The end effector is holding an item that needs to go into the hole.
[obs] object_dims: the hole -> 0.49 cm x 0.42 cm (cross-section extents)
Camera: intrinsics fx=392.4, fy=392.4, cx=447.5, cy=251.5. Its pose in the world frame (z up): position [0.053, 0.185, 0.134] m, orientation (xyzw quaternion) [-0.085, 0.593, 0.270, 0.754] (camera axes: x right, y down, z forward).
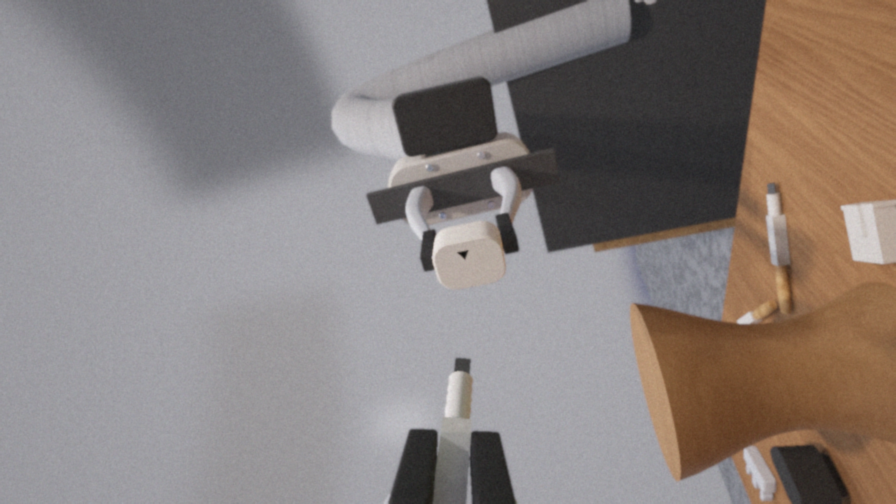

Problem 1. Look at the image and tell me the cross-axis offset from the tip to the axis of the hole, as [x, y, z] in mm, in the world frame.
[0.0, 0.0, -0.1]
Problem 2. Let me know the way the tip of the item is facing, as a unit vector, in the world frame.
[1.00, -0.04, 0.04]
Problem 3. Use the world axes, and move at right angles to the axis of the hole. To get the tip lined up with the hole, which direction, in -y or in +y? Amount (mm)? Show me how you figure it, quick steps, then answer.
Move right ≈ 0.1 mm, along [0.12, 0.29, -0.95]
Move away from the camera ≈ 0.0 mm, along [-0.04, 0.96, 0.29]
y: 0.1 × 0.29 + 0.0 × 0.96 = 0.0 mm
Answer: 0.0 mm
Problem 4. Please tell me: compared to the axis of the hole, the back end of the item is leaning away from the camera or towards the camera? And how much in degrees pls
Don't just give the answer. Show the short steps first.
If it were straight, the item would be seen about 44° from end-on
It's seen about 48° from end-on
Its back end leans 48 - 44 = 4° away from the camera, so its tip points towards the camera
Answer: Away, 4°
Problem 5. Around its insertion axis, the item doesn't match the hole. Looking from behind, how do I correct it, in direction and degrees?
Counter-clockwise by 15°
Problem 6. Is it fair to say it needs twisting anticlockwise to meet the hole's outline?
Yes
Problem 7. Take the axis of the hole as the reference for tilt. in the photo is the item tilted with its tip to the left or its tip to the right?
right
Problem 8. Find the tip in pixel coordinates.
[463, 360]
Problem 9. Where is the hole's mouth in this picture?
[463, 254]
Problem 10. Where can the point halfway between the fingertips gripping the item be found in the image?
[453, 447]
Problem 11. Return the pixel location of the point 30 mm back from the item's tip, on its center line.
[453, 464]
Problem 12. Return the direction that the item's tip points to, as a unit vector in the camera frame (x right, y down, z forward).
[0.11, -0.53, 0.84]
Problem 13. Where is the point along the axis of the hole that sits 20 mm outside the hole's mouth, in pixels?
[463, 279]
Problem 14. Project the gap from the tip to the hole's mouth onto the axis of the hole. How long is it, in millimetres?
62.8 mm
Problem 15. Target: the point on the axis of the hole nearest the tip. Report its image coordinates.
[463, 360]
